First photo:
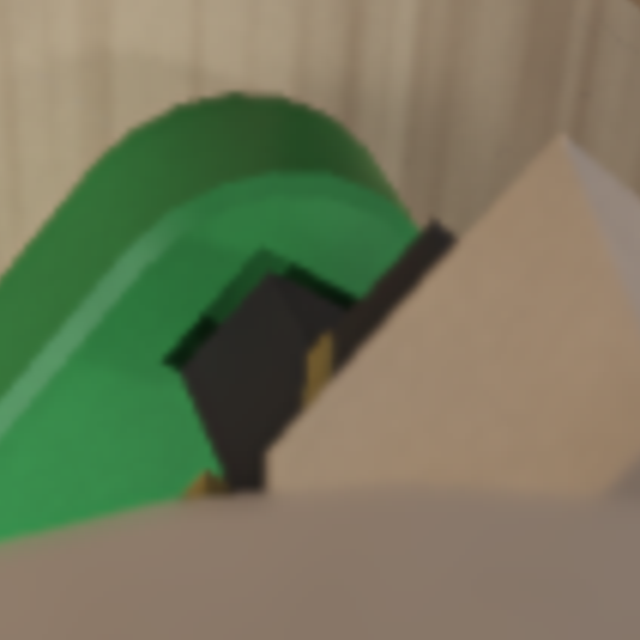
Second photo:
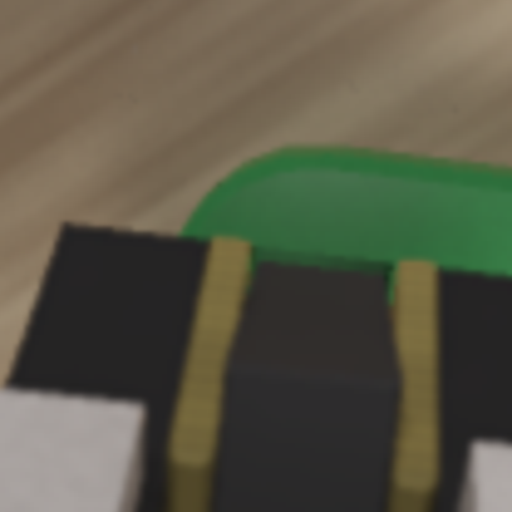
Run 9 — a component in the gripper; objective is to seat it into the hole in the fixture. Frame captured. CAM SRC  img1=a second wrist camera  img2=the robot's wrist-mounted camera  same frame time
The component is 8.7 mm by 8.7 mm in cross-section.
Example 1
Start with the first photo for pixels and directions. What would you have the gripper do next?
It's lined up and straight, so push it straight in.
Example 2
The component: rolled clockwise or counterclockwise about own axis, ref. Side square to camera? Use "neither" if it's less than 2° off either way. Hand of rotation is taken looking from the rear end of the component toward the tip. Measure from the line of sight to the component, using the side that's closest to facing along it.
counterclockwise
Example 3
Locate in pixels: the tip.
(273,343)
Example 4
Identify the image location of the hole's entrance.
(268,333)
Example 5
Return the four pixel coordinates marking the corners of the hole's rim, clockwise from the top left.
(261,245), (373,305), (274,415), (159,362)
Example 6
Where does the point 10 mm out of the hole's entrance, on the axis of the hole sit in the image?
(321,441)
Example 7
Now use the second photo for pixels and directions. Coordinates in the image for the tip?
(314,327)
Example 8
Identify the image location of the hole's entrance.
(315,323)
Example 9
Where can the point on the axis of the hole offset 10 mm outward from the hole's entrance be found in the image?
(313,354)
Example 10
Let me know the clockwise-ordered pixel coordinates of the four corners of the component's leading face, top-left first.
(258,258), (383,273), (368,394), (246,380)
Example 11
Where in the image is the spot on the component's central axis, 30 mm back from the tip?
(305,445)
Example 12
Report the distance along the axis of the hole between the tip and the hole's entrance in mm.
1 mm
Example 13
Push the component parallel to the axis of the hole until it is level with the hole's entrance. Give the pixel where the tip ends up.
(314,324)
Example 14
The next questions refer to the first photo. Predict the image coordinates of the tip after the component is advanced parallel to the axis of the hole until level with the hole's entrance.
(267,333)
